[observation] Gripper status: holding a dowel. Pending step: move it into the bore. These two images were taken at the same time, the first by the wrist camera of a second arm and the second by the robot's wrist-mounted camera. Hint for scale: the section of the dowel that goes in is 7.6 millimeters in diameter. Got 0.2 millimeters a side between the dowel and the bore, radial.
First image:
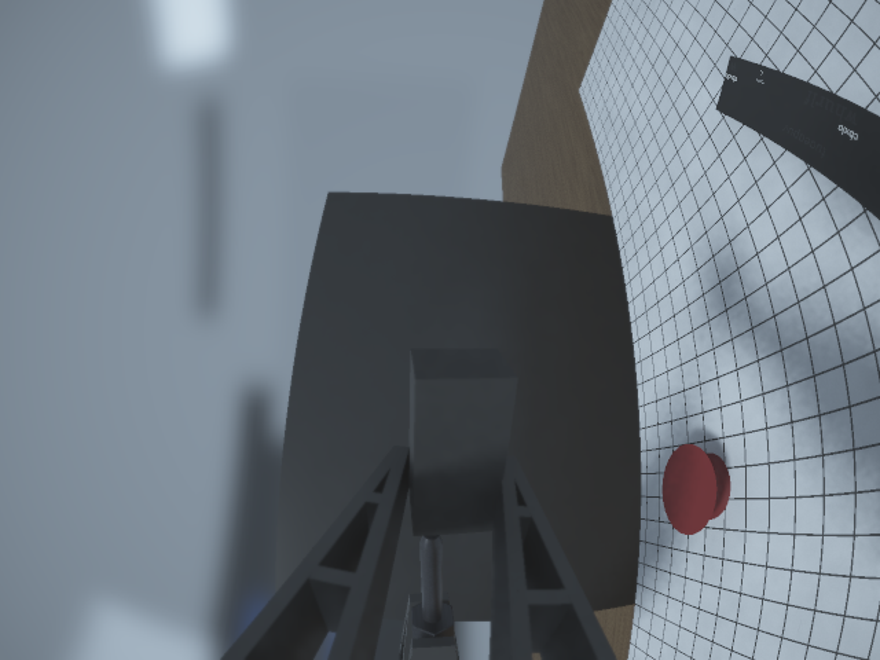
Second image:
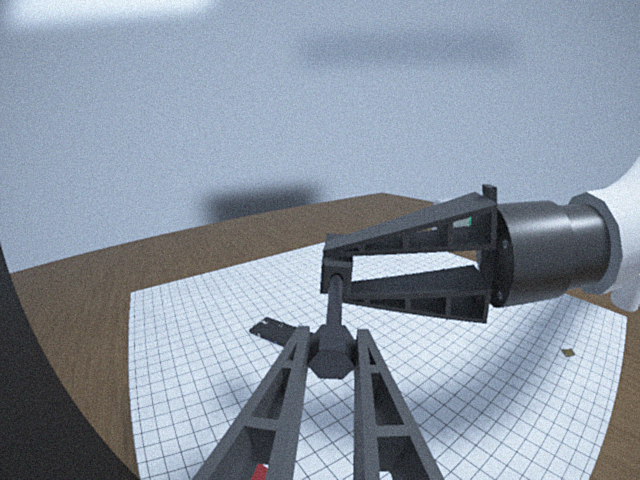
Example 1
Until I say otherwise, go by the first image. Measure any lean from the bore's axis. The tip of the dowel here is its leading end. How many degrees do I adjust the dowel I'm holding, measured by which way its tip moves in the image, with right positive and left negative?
2°
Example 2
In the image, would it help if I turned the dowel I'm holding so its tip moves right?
Yes
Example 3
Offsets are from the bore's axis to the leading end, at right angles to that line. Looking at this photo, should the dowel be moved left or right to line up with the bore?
It should be moved right.
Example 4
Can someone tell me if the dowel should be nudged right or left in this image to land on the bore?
It should be nudged right.
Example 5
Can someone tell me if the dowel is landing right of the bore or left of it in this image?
It's landing left of it.
